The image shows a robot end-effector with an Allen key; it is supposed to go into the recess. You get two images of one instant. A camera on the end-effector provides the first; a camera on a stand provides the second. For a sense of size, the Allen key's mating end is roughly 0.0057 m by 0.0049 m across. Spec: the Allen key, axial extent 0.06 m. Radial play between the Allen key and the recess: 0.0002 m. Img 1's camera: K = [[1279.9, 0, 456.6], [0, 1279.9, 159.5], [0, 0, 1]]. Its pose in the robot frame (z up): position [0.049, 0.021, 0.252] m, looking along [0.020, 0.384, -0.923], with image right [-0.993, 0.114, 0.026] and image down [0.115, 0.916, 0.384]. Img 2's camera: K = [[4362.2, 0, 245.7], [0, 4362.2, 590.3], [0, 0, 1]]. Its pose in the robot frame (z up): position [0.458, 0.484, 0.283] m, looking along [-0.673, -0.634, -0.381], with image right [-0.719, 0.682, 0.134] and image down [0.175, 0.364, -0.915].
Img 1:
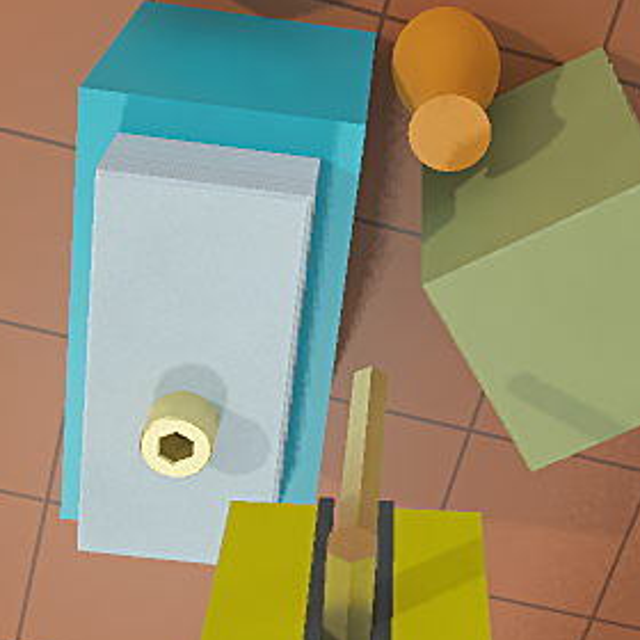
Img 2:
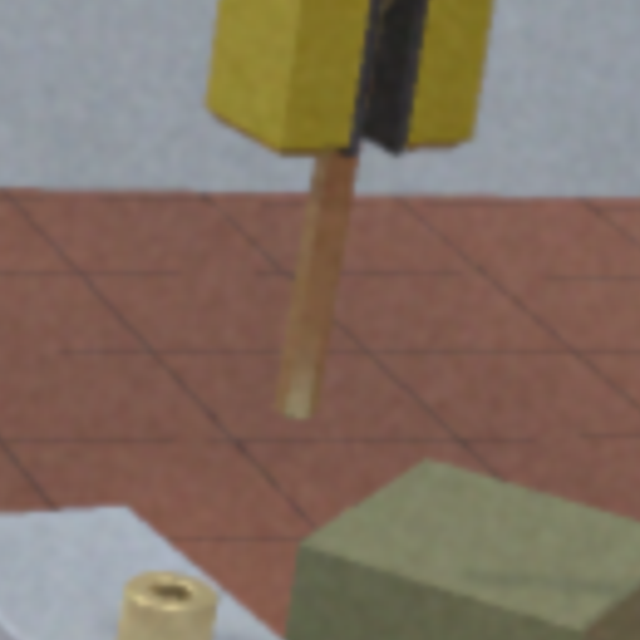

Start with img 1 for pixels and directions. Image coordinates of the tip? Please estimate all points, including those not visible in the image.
(370, 380)

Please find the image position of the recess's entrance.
(175, 448)

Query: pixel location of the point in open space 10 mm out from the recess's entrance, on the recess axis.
(164, 487)

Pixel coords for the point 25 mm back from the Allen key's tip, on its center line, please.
(360, 491)

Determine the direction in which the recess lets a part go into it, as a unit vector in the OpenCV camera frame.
[-0.03, -0.38, 0.92]

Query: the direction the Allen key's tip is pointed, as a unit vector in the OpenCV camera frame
[-0.01, -0.42, 0.91]

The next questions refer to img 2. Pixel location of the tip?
(295, 412)

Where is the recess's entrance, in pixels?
(171, 589)

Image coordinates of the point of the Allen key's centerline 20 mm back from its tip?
(318, 268)

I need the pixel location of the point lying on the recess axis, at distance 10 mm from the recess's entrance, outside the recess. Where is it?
(182, 514)

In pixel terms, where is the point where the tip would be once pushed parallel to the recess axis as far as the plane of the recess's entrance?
(282, 498)

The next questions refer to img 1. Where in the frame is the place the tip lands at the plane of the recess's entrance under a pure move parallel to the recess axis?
(373, 338)

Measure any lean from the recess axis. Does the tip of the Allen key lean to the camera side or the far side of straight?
It leans to the camera side, by 2°.

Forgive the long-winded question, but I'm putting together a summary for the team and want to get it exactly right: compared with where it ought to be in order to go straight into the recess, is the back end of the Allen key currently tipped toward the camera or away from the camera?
Away

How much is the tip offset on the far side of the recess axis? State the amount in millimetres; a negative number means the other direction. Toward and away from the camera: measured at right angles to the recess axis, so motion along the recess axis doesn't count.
-26.5

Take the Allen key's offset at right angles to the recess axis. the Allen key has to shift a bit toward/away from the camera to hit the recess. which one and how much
away, 26.5 mm

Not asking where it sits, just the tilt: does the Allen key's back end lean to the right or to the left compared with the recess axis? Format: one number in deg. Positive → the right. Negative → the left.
0

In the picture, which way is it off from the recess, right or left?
right

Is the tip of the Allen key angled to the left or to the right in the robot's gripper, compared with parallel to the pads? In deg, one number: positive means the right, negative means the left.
+1
